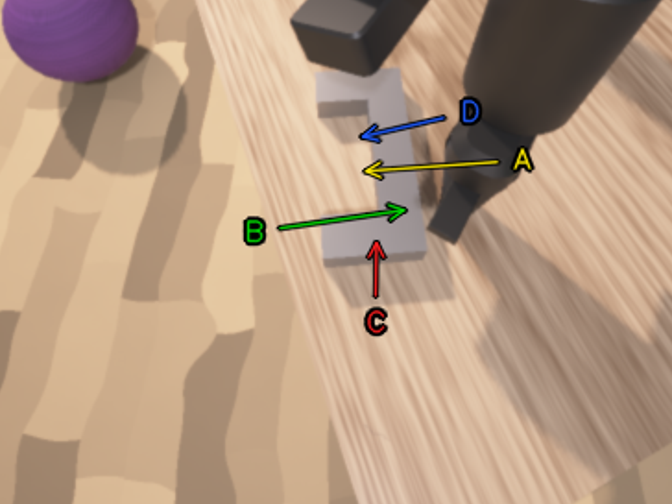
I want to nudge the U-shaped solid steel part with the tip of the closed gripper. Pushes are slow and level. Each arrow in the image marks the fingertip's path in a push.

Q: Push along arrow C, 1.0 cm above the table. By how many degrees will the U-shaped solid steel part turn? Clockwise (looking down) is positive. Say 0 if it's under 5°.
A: 0

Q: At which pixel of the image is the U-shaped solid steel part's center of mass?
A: (375, 158)

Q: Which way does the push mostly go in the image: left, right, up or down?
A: up

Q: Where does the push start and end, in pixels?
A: From (375, 296) to (376, 242)
